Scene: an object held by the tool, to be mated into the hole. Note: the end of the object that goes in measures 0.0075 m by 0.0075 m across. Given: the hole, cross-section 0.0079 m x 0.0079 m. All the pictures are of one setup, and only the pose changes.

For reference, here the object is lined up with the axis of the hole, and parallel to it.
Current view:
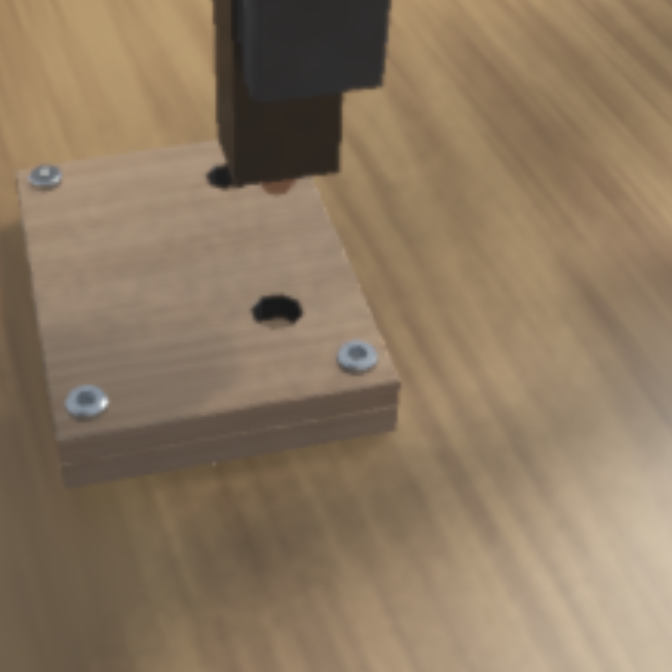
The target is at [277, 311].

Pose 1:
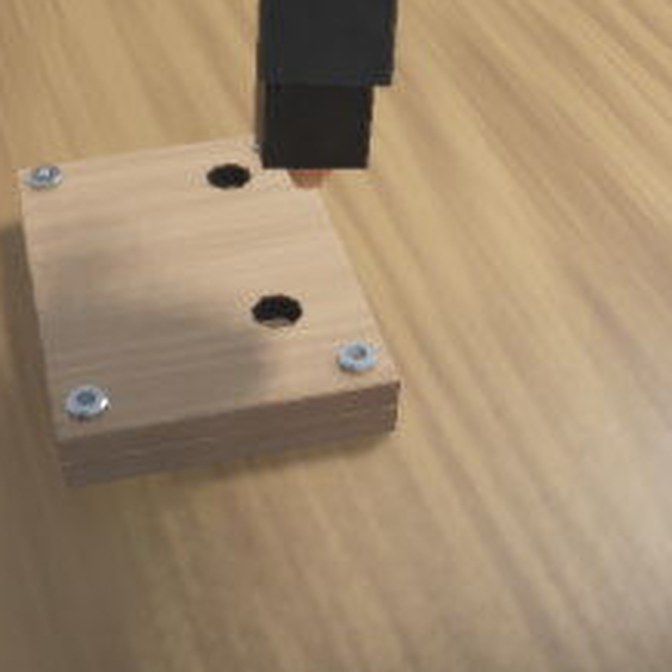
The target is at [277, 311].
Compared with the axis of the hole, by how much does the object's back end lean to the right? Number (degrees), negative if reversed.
2

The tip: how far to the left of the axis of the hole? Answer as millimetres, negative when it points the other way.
-4.5

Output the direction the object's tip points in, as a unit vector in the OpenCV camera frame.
[-0.04, 0.76, 0.65]

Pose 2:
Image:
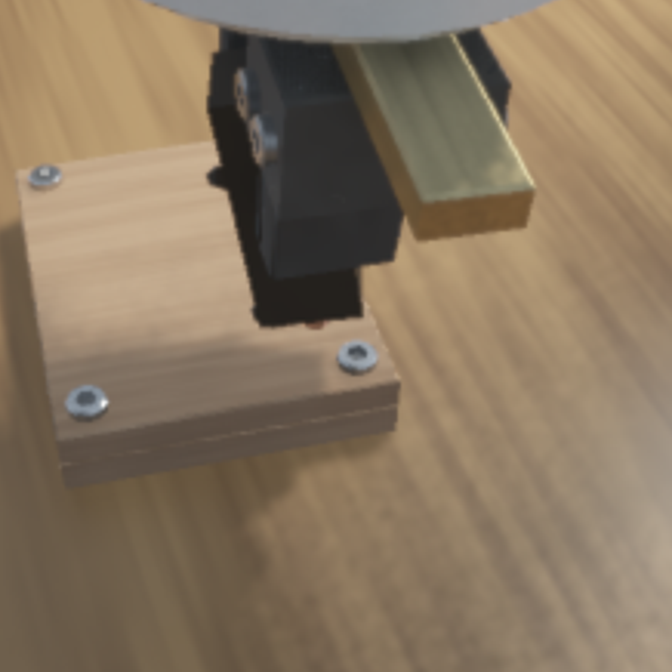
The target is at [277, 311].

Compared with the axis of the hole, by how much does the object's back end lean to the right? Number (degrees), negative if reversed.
-9

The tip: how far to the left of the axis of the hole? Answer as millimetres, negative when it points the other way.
-6.3

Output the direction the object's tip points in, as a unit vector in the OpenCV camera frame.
[0.16, 0.64, 0.76]

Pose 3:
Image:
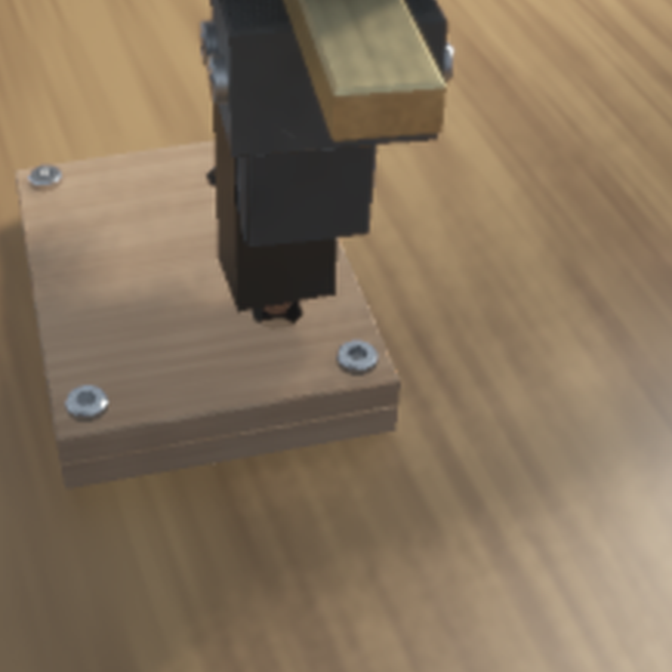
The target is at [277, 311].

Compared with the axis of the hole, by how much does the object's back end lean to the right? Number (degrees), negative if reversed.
0

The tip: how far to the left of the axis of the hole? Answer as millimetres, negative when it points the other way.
0.2

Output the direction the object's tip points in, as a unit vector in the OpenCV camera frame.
[0.00, 0.68, 0.74]

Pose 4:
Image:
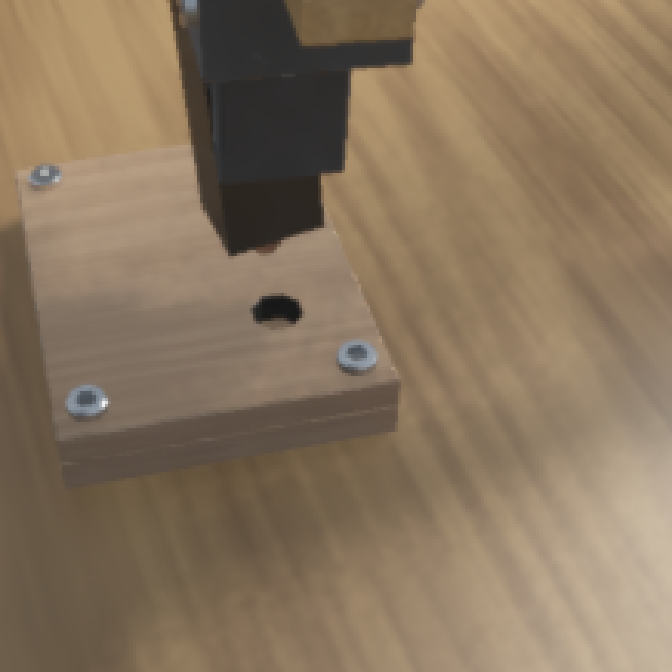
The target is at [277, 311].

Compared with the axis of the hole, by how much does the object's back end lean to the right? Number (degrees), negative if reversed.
-5

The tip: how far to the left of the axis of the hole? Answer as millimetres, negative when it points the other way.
1.8

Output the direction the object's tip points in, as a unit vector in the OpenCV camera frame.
[0.08, 0.64, 0.76]

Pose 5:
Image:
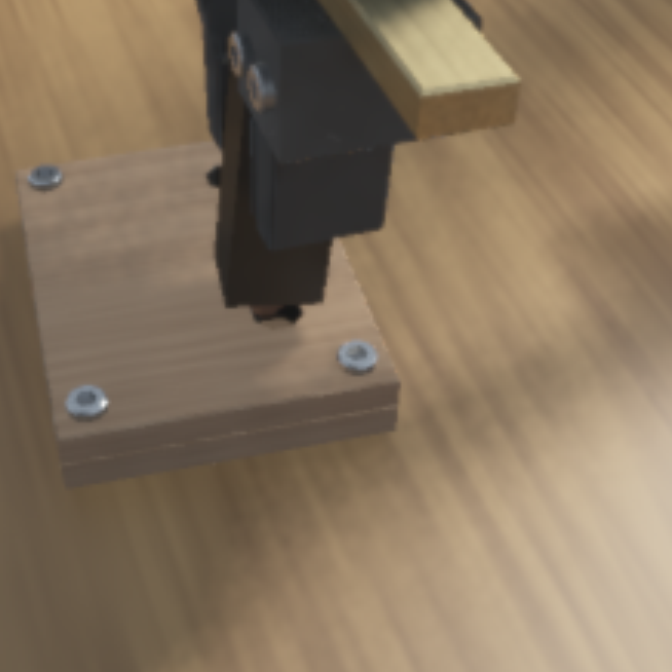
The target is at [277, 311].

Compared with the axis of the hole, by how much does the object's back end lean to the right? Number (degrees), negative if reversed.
5

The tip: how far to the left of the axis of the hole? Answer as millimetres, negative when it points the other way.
2.1

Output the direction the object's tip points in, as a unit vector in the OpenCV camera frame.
[-0.10, 0.70, 0.71]

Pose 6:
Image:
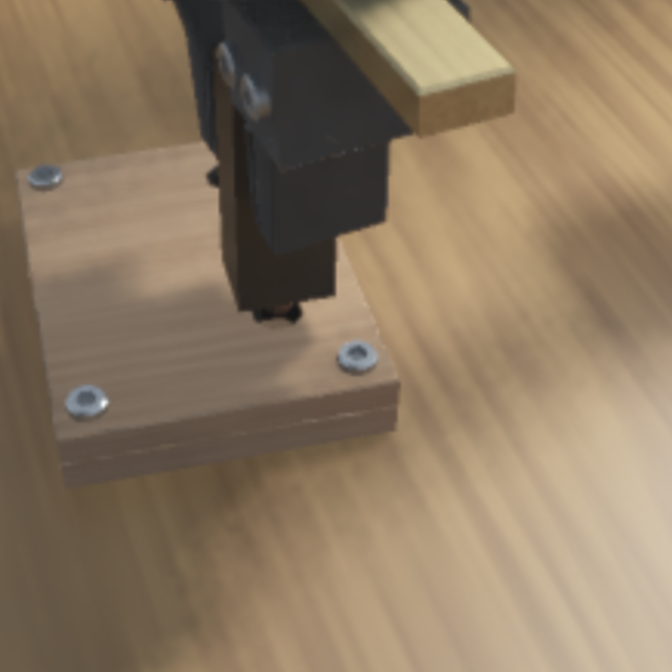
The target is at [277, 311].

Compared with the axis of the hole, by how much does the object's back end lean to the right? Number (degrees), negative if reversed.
0

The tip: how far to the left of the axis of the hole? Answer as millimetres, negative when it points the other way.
-0.1

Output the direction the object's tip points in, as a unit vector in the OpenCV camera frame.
[0.00, 0.67, 0.74]

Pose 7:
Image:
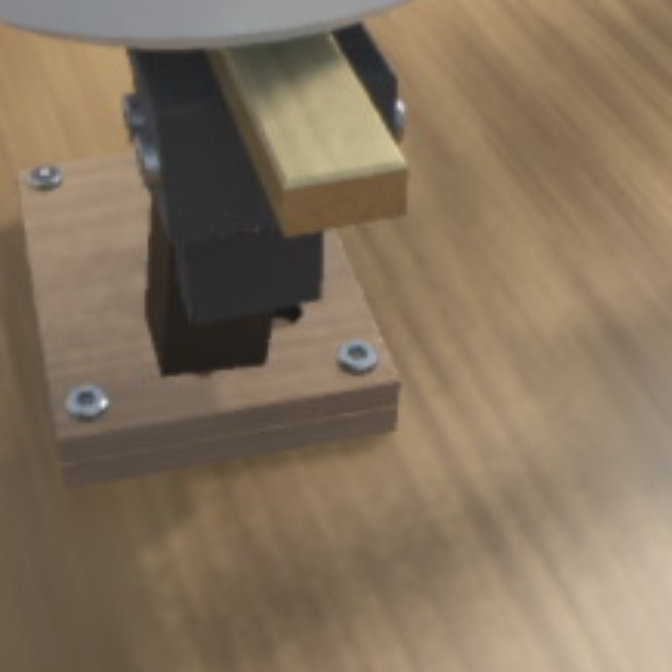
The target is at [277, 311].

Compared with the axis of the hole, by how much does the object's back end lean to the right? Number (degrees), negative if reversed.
6

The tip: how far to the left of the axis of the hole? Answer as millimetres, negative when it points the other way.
11.9

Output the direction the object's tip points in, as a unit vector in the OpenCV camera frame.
[-0.11, 0.65, 0.75]
